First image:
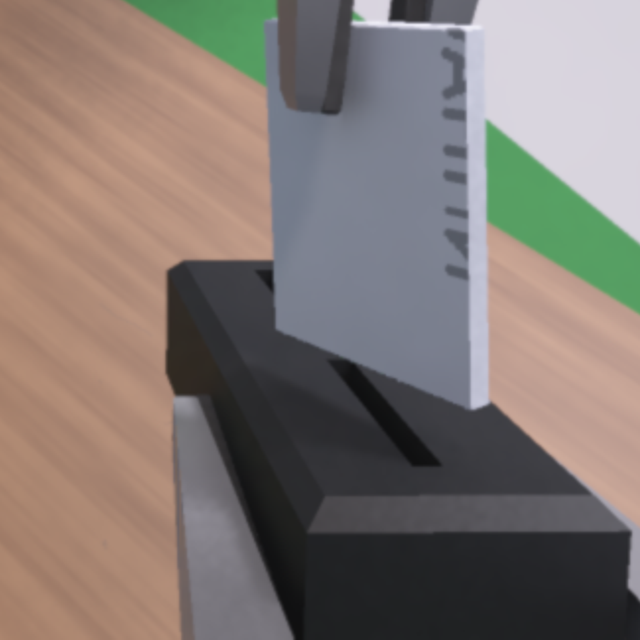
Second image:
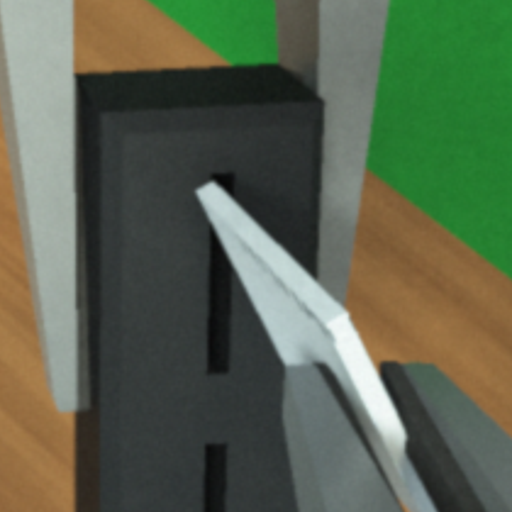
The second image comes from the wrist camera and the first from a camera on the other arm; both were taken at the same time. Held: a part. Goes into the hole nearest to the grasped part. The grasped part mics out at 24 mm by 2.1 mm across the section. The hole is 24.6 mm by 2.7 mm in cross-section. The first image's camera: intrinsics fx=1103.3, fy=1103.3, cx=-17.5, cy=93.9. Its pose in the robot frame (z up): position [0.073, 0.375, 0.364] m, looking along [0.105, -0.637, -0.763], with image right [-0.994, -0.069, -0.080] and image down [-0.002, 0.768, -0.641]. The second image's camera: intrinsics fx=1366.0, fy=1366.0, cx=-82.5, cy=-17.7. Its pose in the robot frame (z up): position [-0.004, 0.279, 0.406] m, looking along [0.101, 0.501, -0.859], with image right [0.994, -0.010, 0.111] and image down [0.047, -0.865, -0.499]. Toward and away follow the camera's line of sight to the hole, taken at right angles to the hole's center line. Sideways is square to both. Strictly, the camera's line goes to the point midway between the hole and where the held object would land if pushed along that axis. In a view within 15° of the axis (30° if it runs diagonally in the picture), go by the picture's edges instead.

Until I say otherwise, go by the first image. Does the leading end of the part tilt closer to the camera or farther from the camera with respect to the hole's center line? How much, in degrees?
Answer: Farther, 1°

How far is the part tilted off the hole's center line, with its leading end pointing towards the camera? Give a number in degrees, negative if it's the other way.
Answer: -1

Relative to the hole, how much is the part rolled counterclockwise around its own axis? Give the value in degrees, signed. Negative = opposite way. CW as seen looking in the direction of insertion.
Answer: 27

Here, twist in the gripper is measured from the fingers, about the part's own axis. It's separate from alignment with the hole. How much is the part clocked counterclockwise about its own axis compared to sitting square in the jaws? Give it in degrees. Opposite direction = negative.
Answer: 27

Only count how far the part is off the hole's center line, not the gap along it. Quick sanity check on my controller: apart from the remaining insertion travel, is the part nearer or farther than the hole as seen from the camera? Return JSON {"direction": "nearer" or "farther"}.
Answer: {"direction": "nearer"}

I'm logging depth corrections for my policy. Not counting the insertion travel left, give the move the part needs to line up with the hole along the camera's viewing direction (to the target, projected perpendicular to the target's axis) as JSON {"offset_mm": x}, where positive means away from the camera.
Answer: {"offset_mm": 2.7}

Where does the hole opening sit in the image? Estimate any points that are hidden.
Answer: [378, 406]

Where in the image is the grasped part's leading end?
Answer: [371, 364]

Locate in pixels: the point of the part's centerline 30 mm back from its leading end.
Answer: [363, 44]

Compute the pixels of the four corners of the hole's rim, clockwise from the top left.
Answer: [325, 359], [351, 359], [443, 466], [411, 466]

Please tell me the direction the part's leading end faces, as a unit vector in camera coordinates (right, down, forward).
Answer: [0.07, 0.99, 0.13]

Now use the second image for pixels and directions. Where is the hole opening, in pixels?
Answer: [220, 275]

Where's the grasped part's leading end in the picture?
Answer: [249, 274]

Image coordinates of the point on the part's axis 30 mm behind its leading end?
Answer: [379, 416]

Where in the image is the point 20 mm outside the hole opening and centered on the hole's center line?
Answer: [281, 361]

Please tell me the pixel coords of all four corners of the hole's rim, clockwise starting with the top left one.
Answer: [211, 173], [234, 172], [229, 373], [206, 375]

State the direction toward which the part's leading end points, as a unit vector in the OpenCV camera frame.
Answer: [-0.15, -0.21, 0.97]

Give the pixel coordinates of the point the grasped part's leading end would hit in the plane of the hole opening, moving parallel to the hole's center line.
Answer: [234, 255]

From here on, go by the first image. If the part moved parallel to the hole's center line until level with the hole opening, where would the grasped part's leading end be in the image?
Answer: [370, 417]

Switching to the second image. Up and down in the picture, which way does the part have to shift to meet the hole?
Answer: Down
